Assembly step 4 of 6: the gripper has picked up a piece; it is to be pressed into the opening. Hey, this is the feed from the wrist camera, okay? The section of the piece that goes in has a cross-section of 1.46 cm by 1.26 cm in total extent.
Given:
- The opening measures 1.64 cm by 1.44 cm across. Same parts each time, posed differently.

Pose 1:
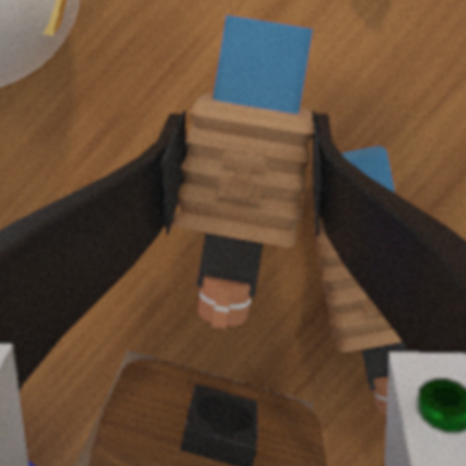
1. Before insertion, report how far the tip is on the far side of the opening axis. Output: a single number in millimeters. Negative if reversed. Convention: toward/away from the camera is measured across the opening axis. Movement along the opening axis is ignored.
+4.7

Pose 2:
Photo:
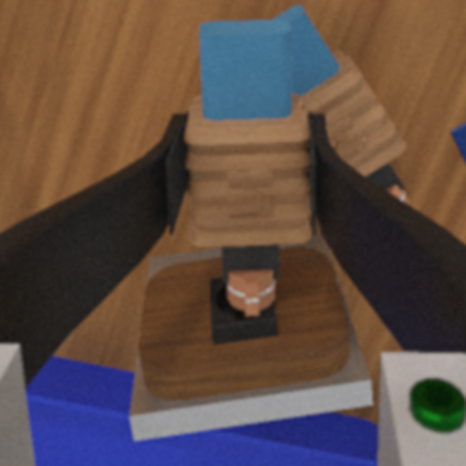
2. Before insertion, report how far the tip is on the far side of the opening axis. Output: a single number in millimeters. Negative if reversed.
-1.5

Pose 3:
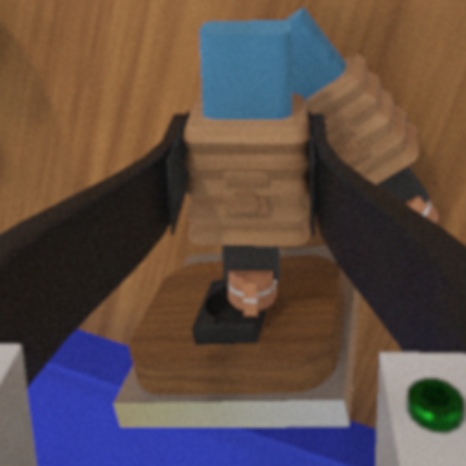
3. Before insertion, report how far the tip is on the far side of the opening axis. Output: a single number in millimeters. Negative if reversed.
-2.7

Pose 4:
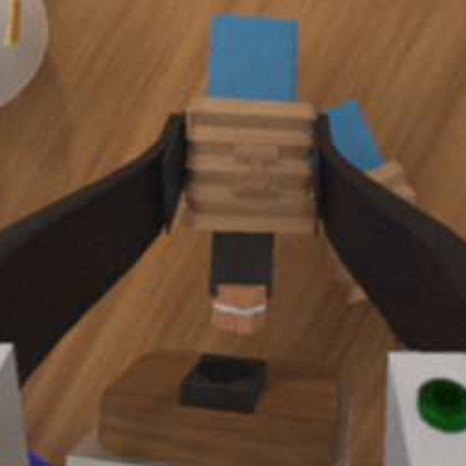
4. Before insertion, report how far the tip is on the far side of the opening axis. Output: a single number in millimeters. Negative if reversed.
-2.7

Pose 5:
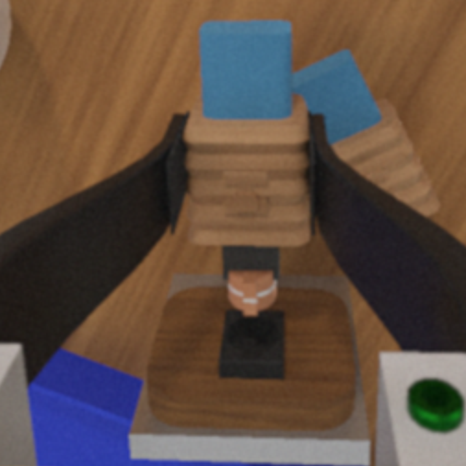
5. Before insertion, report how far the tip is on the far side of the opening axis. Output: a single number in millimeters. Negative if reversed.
0.0

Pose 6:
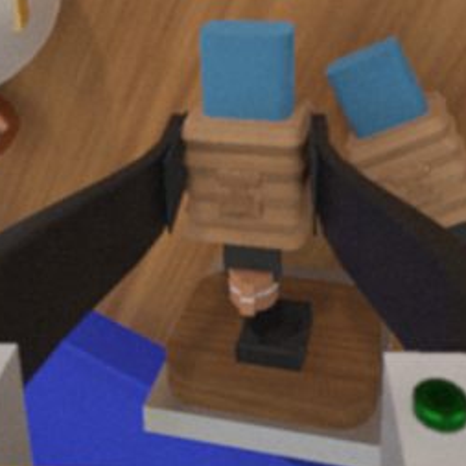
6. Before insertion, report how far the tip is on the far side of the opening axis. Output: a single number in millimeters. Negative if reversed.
+3.2

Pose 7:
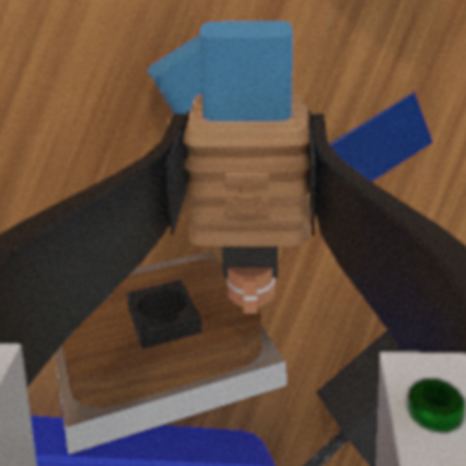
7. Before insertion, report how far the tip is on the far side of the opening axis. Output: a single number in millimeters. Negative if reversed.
-13.6
